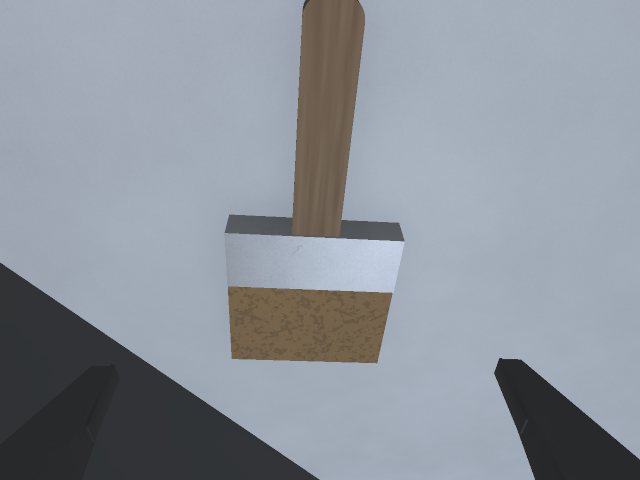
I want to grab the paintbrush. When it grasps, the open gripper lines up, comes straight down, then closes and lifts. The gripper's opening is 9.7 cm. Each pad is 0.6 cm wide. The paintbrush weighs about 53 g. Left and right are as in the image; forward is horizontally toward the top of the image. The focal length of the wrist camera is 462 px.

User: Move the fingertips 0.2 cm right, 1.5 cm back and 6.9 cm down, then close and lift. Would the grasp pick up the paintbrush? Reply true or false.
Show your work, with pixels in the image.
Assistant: Open fingertips: (190, 255) and (435, 253)
Their height above the table: 0.9 cm
Way in: clear.
The fingers overlap it by 0.4 cm from their tips.
Width at the pads: 6.7 cm
Once gripped, the pads press on it head-on.
Weight: about 53 g
Center of mass: (313, 252), 0.2 cm horizontally from the middle of where it's gripped
The pads can hold that.
Answer: true
